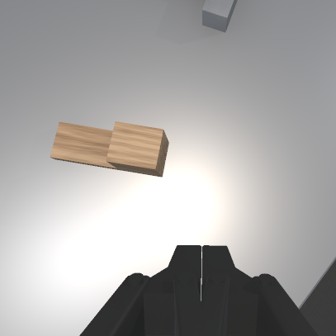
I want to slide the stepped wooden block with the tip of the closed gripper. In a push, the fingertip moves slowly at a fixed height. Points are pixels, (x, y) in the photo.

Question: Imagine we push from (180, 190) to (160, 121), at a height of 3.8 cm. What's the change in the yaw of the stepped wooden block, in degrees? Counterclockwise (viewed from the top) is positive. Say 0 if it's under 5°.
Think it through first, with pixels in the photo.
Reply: In the photo, it goes mostly up.
The center of mass is at (125, 149). Projected to the push's height, it's at (119, 143).
The push's line passes right of the center of mass.
Pushing up, right of the center of mass, turns it counterclockwise.
Answer: 30
